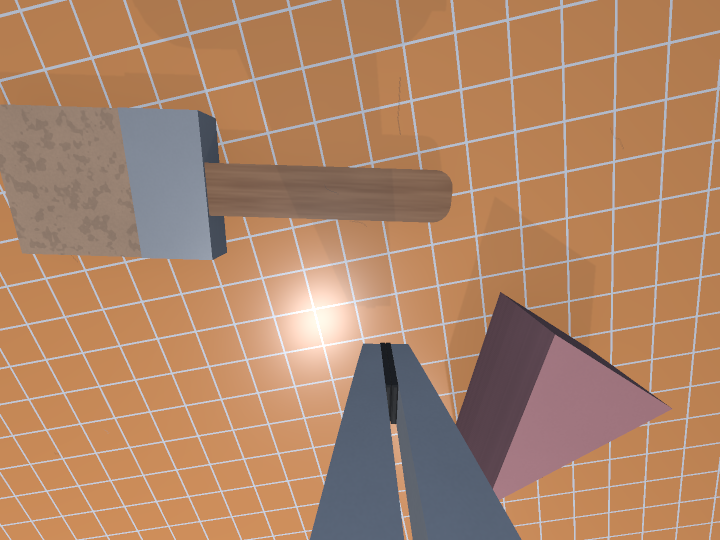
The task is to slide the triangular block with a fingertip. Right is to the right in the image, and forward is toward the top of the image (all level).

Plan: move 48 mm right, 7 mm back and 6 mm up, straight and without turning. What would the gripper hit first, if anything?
The triangular block

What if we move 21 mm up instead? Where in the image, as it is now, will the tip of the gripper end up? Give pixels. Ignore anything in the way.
(389, 393)

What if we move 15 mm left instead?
(346, 358)
